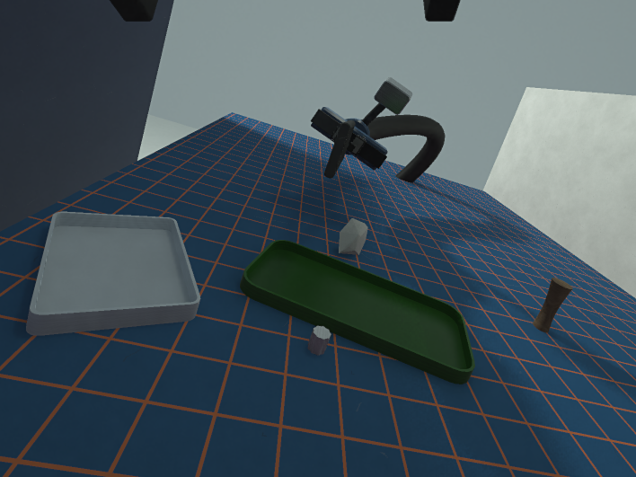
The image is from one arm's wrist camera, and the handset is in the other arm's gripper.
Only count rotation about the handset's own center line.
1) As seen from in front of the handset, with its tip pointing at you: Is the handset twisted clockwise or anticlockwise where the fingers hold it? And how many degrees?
Anticlockwise, 16°

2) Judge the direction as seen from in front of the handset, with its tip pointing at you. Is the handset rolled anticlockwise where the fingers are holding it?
Yes
